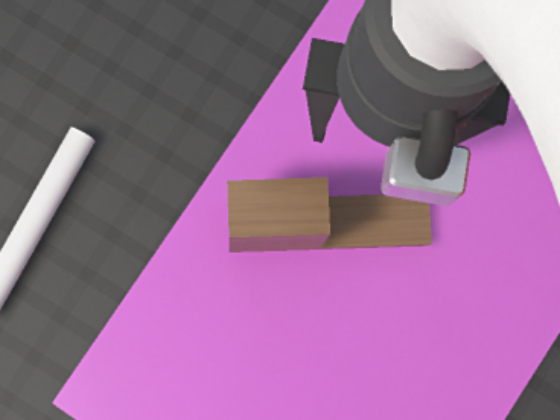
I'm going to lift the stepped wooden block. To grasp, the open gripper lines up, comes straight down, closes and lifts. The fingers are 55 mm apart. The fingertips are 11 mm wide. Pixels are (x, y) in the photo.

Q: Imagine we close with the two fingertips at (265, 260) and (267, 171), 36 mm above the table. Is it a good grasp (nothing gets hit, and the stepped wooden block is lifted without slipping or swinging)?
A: Yes.
